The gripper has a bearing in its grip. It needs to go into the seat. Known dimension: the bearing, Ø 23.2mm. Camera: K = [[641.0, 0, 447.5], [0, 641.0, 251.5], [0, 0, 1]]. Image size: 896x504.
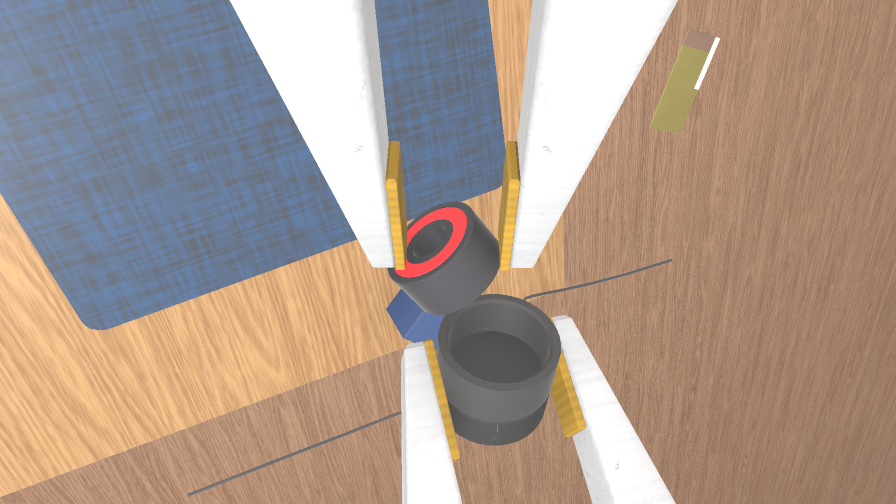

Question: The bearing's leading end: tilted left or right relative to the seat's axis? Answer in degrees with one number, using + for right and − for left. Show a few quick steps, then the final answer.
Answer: Leading end at (458, 272)
10 mm back along its center line: (432, 245)
If it were straight, that would be at (461, 239)
The difference has a component of 27.7 px left
At about 4.6 px/mm, that's 27.7 / 4.6 = 6.0 mm
Its back end leans asin(6.0 / 10) = 37° that way, so its leading end points right
Answer: 37
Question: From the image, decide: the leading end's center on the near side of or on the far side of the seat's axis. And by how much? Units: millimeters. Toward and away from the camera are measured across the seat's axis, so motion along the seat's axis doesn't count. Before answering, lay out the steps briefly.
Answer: Leading end at (458, 272), seat at (499, 339)
Gap along the axis ≈ 14.6 mm
Pushed straight in, it lands at (454, 315)
Its miss has a component of 17.8 px to the far side
Scale that way ≈ 3.2 px/mm
Offset = 17.8 / 3.2 = 5.6 mm
Answer: far side, 5.6 mm
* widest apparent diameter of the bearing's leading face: 102 px
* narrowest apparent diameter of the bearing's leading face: 59 px
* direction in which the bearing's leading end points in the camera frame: [0.56, 0.62, 0.55]
